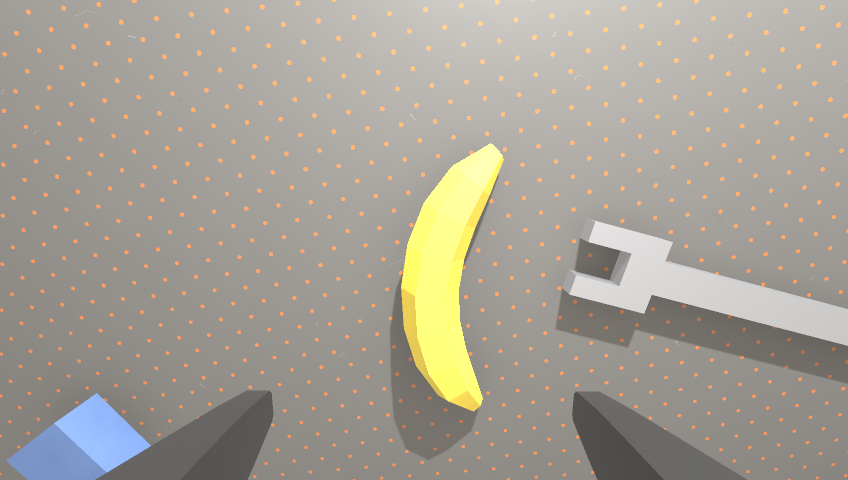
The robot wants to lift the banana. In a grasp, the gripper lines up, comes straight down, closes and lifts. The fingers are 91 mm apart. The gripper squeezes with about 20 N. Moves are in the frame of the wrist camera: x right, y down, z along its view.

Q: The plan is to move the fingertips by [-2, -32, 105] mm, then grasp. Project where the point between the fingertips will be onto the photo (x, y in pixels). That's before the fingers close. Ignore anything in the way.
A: [419, 270]

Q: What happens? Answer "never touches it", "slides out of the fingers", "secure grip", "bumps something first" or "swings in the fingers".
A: secure grip

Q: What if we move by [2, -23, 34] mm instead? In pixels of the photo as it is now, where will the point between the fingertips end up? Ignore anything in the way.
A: [427, 307]

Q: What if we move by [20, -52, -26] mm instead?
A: [507, 227]

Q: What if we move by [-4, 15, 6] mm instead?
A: [410, 443]

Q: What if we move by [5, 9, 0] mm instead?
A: [439, 433]

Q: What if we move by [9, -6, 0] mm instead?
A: [452, 385]

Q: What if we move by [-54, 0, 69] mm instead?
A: [310, 343]

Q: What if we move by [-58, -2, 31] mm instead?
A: [270, 364]
